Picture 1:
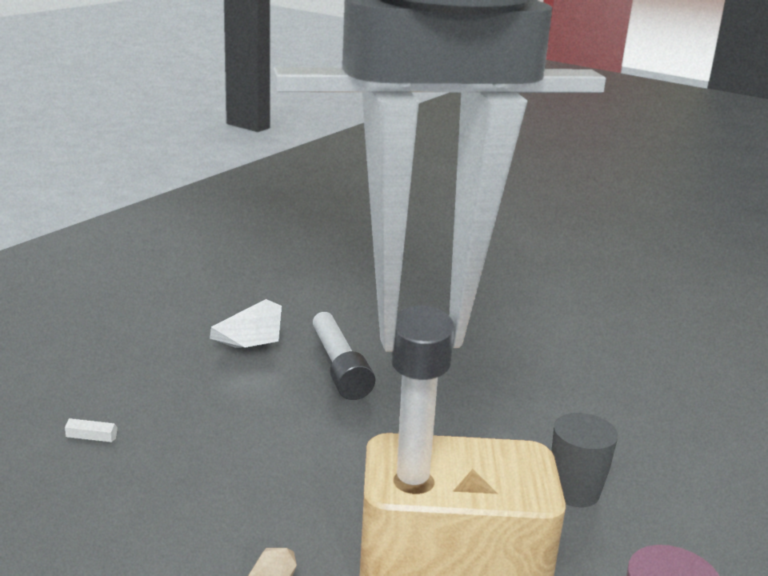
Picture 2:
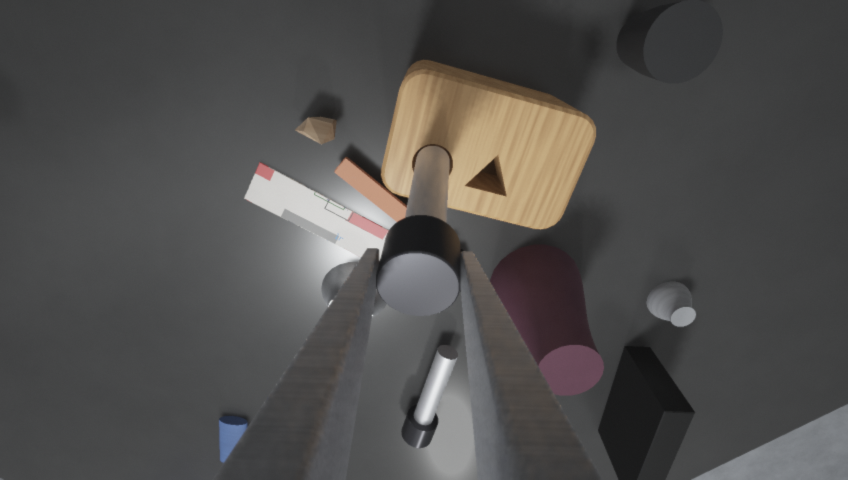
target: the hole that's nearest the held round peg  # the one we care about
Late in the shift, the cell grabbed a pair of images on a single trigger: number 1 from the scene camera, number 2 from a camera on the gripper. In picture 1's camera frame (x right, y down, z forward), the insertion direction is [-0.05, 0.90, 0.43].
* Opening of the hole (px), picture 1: [413, 481]
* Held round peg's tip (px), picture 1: [413, 472]
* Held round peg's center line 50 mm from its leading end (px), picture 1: [418, 389]
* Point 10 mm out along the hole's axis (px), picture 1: [415, 463]
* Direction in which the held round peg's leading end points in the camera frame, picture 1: [-0.03, 0.82, 0.58]
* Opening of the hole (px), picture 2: [432, 164]
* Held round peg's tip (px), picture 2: [432, 161]
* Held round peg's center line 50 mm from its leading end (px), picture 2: [425, 220]
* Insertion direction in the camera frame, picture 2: [0.01, -0.44, 0.90]
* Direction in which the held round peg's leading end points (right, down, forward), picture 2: [0.07, -0.57, 0.82]
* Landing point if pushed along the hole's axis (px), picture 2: [432, 159]
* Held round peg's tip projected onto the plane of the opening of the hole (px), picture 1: [412, 478]
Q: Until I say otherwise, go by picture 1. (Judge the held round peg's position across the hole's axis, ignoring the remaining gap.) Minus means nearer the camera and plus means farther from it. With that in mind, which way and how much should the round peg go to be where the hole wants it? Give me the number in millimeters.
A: -2.3 mm
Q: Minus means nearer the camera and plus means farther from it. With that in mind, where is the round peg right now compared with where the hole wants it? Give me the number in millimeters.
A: +2.3 mm
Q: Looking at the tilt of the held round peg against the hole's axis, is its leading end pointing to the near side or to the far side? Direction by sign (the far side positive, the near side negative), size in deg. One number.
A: 10
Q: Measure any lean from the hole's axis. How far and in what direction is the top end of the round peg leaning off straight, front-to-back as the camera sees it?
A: 10° toward the camera
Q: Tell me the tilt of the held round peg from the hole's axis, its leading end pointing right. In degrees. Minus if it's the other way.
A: 1
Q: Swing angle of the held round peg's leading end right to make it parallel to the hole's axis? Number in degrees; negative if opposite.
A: -1
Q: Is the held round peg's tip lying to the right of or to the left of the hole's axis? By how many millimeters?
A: Left, 0.6 mm
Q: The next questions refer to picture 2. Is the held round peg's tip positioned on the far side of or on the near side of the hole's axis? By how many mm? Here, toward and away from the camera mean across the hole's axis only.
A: Near side, 2.3 mm
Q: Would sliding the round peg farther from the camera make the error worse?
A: No
